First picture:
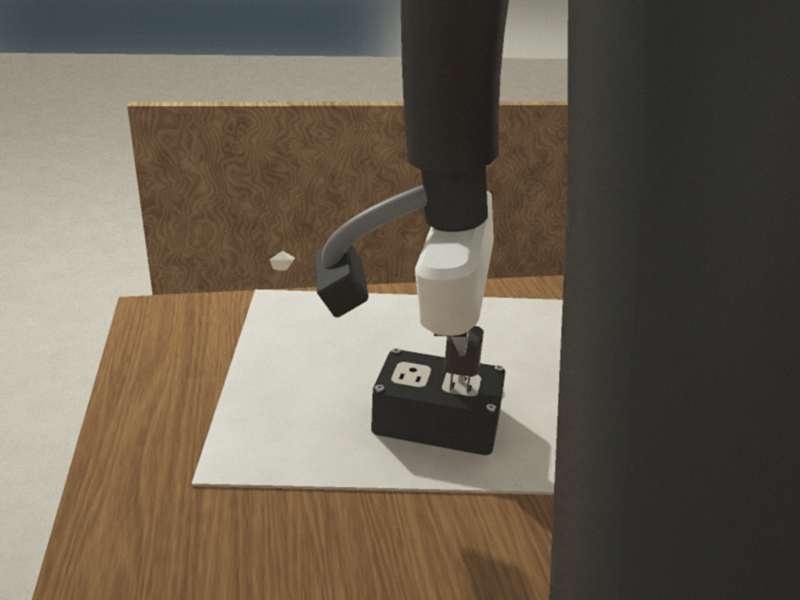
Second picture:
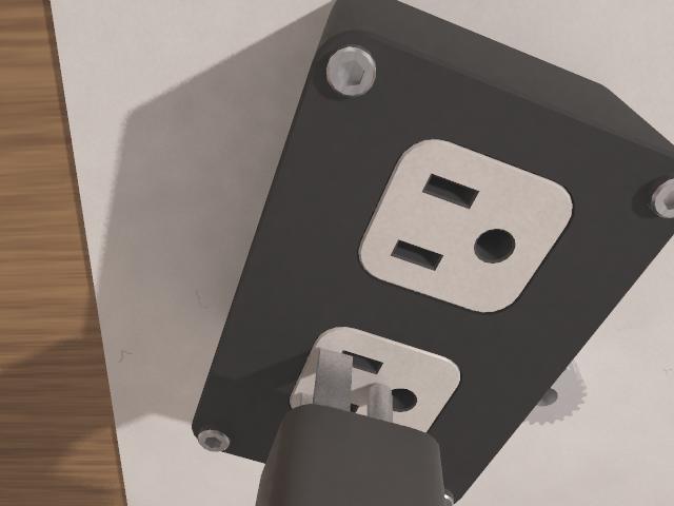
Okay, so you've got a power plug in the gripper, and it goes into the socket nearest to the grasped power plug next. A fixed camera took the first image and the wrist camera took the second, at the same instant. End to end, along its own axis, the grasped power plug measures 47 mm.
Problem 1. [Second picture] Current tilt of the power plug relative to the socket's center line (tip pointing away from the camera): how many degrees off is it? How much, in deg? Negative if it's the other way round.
0
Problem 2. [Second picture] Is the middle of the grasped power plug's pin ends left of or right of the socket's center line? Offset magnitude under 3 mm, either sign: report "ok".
left
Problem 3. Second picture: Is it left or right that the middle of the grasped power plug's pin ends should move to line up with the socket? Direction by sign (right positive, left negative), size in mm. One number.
4
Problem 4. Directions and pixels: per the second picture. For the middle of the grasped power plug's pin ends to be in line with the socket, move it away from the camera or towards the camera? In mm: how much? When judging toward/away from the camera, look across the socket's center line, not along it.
away, 2 mm
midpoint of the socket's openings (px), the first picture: (461, 382)
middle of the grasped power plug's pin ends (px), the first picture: (460, 386)
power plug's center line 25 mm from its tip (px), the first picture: (462, 358)
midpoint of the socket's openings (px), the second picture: (372, 392)
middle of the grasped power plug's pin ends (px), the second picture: (351, 383)
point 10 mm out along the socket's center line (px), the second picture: (372, 432)
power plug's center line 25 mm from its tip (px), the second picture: (345, 498)
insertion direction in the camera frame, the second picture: [0.05, -0.53, 0.84]
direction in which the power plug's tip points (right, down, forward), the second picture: [0.05, -0.53, 0.84]
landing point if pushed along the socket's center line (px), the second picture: (351, 382)
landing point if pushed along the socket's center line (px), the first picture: (460, 386)
